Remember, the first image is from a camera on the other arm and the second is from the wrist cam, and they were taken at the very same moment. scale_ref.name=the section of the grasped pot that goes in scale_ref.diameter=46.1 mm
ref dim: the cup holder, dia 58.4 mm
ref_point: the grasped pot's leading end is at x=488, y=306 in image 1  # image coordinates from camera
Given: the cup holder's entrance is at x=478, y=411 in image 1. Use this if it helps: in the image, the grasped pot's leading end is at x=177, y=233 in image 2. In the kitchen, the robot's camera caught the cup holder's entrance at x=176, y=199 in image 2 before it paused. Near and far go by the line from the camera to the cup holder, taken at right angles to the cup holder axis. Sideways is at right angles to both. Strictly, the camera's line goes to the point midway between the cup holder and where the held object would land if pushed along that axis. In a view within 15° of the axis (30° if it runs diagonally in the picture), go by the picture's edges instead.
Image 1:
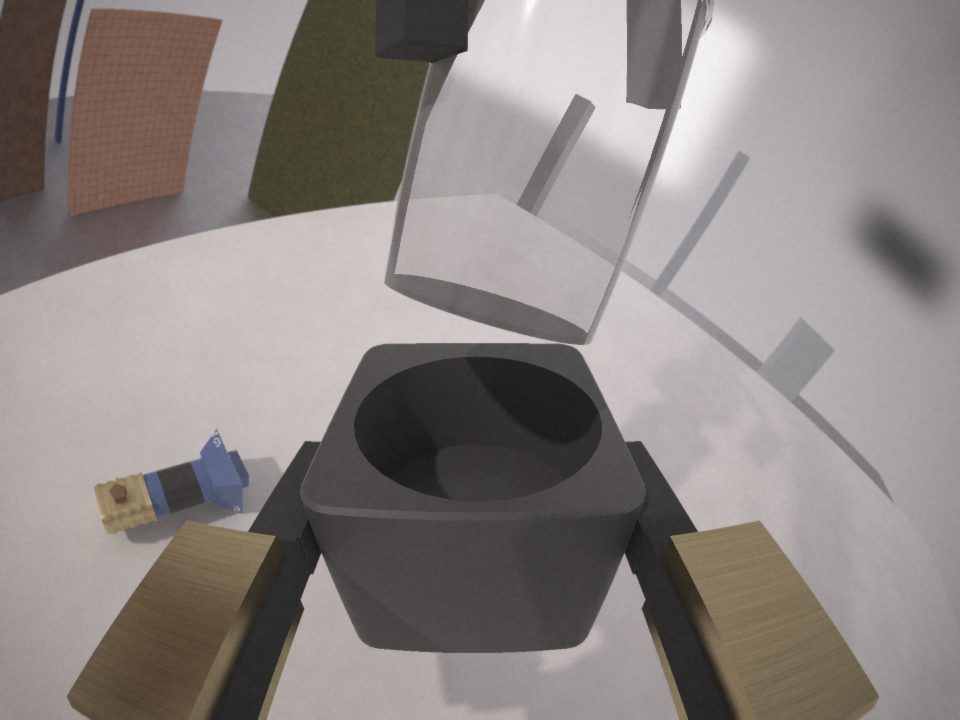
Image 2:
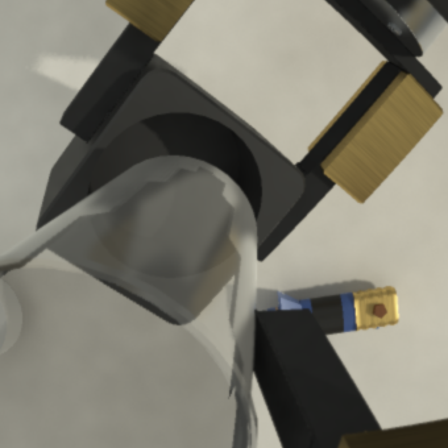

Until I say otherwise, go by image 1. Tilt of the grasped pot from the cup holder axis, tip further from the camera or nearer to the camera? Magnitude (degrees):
Nearer, 12 deg

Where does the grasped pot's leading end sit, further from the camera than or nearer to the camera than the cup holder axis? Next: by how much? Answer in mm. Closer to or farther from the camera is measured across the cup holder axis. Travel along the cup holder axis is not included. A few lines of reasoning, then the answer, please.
Image 1: tip at x=488, y=306, cup holder at x=478, y=411
Image 2: tip at x=177, y=233, cup holder at x=176, y=199
Let g be the gap along the axis, d the offset away from image 1's camera, and s the offset to the right in image 1
s ≈ 2.1 mm
In image 1 it looks 22.3 mm out along the axis: 0.83 g + 0.56 d - 0.01 s = 22.3
In image 2 it looks -3.2 mm across the axis (right is positive): -0.85 d - 0.52 s = -3.2
Solving: g = 25.2 mm, d = 2.5 mm
=> Further, 2.5 mm

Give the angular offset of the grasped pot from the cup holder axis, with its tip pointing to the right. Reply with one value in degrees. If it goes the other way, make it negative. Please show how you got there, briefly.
Tip at x=488, y=306
50 mm back along its center line: x=552, y=91
If it were straight, that would be at x=490, y=66
The difference has a component of 66.4 px to the right
At about 4.91 px/mm, that's 66.4 / 4.91 = 13.5 mm
Its tail end leans asin(13.5 / 50) = 16° that way, so its tip points to the left
=> -16

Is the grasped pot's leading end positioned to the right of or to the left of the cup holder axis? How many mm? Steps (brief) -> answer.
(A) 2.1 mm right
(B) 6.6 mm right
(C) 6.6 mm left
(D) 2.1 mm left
Tip at x=488, y=306, cup holder at x=478, y=411
Gap along the axis ≈ 25.3 mm
Pushed straight in, it lands at x=486, y=406
Its miss has a component of 8.7 px to the right
Scale that way ≈ 4.2 px/mm
Offset = 8.7 / 4.2 = 2.1 mm
=> A
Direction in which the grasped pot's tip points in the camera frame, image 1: [-0.28, 0.93, 0.25]
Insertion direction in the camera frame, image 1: [0.00, 0.89, 0.45]
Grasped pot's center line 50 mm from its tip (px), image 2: x=126, y=325
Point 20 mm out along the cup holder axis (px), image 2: x=185, y=223
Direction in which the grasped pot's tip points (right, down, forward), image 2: [0.32, -0.35, 0.88]
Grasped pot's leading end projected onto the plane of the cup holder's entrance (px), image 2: x=167, y=201

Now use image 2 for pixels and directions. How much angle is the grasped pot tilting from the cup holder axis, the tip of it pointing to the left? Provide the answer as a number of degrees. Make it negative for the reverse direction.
-18

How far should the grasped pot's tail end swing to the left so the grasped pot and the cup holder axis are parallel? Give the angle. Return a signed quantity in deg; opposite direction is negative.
-18
